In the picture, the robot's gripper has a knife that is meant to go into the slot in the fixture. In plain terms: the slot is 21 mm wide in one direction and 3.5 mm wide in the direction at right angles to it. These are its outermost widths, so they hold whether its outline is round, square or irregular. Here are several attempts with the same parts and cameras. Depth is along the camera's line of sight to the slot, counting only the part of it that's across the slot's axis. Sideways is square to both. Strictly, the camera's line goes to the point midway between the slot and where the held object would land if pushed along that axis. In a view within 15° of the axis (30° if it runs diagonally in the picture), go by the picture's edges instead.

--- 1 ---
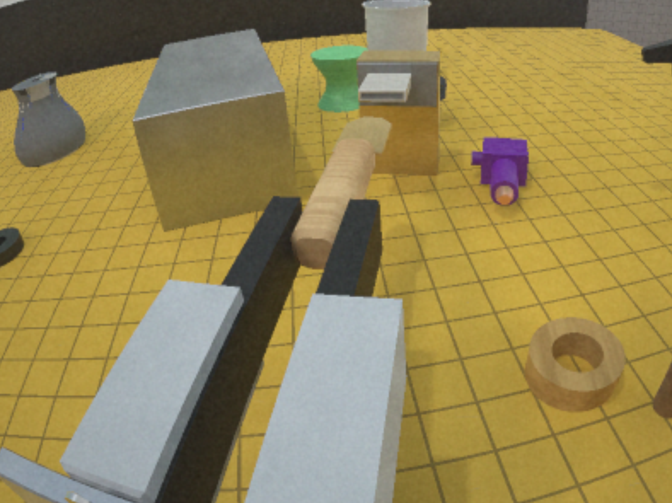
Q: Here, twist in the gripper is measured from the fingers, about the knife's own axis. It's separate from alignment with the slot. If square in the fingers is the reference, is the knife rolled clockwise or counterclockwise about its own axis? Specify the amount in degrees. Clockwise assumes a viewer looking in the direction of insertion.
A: 0°

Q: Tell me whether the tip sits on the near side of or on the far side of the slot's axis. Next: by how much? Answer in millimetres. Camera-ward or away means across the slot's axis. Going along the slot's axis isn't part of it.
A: 0.0 mm

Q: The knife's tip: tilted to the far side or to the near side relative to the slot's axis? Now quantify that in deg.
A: 0°

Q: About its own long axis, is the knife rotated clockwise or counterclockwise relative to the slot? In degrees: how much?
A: 0°
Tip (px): [372, 118]
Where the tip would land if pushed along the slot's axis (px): [381, 96]

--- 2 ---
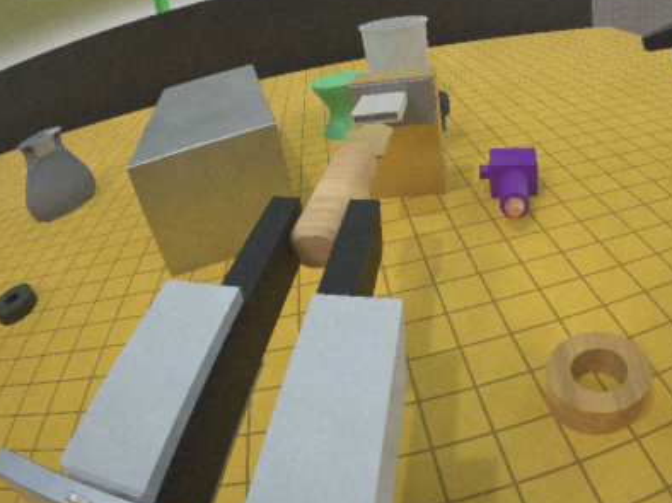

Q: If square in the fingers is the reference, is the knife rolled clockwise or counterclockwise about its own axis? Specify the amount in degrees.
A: Counterclockwise, 6°

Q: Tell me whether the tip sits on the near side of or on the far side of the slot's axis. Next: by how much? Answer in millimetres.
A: Near side, 3.3 mm

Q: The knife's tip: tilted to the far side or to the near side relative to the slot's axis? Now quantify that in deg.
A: 0°

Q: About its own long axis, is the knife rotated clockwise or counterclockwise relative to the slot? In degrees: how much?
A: Clockwise, 1°
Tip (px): [373, 124]
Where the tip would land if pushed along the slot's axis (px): [379, 112]

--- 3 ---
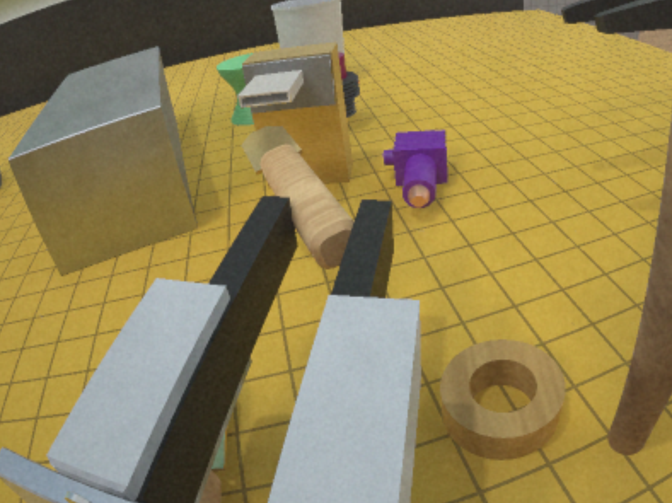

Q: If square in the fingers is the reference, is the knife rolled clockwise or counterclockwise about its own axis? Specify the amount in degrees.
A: Counterclockwise, 12°

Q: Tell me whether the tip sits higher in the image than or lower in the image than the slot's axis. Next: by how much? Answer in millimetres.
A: Lower, 12.9 mm

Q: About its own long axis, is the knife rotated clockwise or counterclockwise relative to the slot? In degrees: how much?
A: Counterclockwise, 9°
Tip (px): [258, 130]
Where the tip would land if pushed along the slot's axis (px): [260, 127]

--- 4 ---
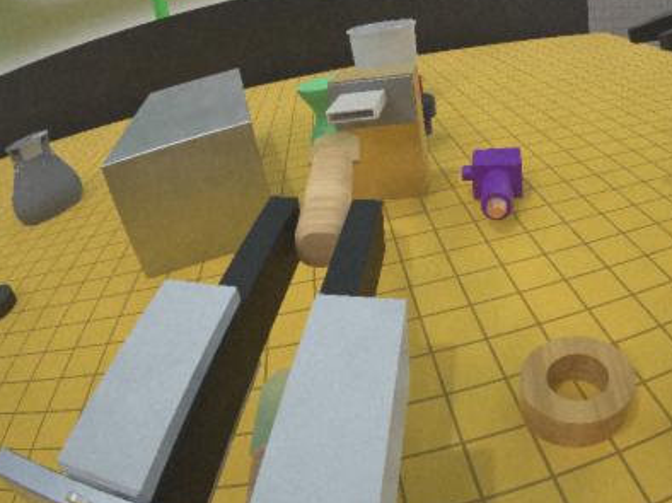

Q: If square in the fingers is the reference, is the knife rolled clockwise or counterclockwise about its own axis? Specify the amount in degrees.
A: 0°

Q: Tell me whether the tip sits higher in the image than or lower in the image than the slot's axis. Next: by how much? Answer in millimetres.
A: Lower, 5.0 mm

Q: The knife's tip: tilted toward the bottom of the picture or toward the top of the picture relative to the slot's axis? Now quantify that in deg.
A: Down, 1°

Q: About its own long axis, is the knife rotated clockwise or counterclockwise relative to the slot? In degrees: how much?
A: Clockwise, 7°
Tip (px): [338, 133]
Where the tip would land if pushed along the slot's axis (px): [343, 125]

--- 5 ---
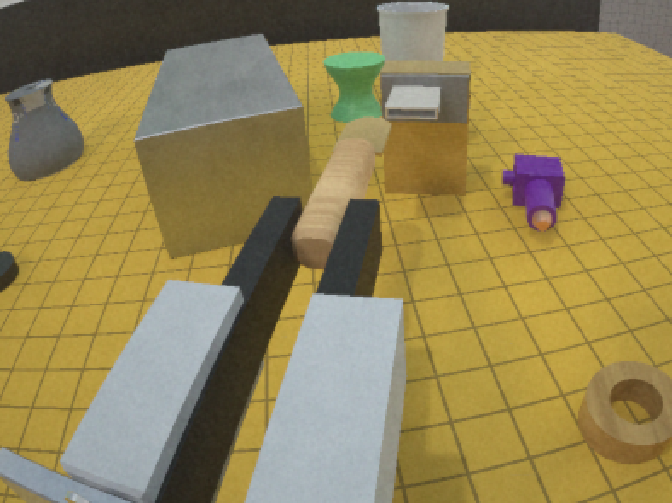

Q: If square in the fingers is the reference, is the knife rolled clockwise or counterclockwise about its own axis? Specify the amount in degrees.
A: 0°

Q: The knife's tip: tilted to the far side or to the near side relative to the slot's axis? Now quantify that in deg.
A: 0°

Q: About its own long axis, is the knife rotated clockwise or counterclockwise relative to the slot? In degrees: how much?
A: 0°
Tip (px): [372, 118]
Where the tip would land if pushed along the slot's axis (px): [374, 112]

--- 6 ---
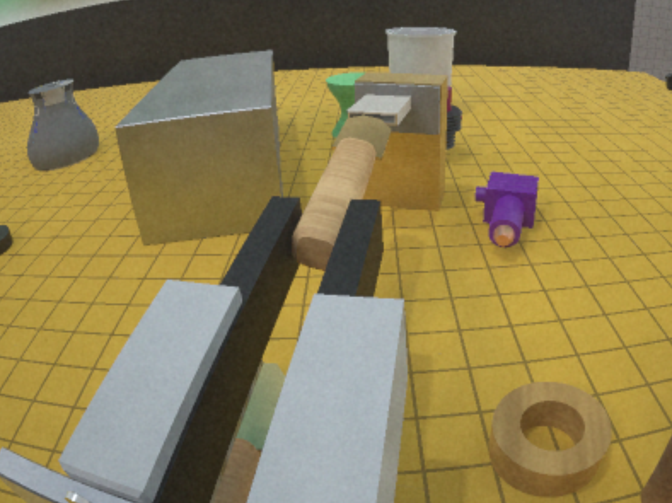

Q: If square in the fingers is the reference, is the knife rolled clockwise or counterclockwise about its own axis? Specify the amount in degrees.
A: Clockwise, 14°

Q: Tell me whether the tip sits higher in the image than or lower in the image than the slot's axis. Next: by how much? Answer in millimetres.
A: Higher, 1.7 mm

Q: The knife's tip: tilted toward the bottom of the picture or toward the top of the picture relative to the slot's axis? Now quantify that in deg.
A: Up, 5°

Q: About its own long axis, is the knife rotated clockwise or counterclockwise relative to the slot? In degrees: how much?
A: Clockwise, 14°
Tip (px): [372, 118]
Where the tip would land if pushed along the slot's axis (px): [375, 114]

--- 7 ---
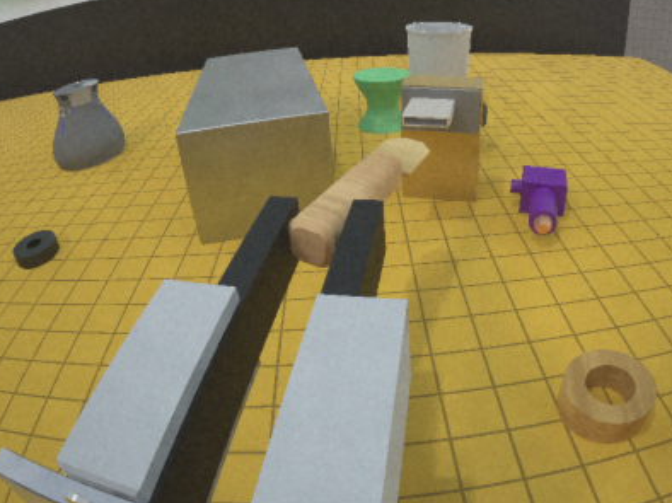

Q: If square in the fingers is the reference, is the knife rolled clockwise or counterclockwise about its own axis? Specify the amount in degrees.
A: Clockwise, 10°

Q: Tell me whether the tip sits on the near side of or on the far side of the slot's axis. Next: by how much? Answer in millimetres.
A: Near side, 1.4 mm

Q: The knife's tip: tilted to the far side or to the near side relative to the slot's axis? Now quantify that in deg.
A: Far side, 1°

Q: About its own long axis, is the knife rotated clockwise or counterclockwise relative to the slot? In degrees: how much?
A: Clockwise, 10°
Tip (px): [413, 141]
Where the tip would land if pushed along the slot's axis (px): [423, 118]

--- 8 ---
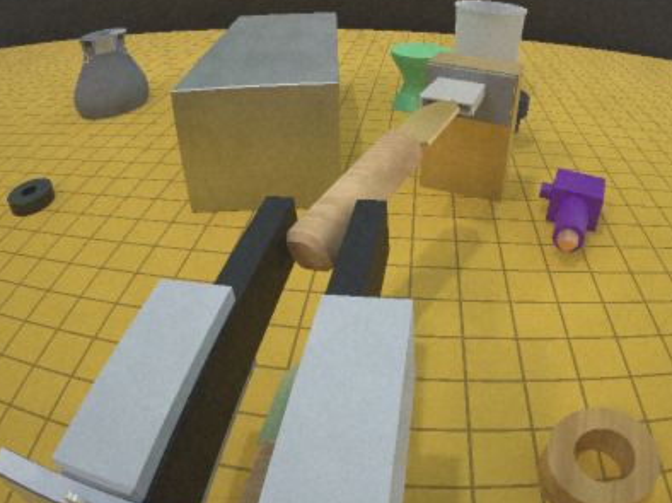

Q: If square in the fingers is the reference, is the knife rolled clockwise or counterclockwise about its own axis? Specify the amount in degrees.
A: Counterclockwise, 17°

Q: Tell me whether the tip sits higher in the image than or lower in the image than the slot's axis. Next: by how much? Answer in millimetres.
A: Higher, 4.4 mm

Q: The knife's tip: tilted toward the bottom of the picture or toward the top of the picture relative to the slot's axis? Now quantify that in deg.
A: Up, 9°

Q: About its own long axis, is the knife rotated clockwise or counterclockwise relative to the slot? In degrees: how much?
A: Counterclockwise, 18°
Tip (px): [446, 101]
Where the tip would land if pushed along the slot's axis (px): [450, 96]
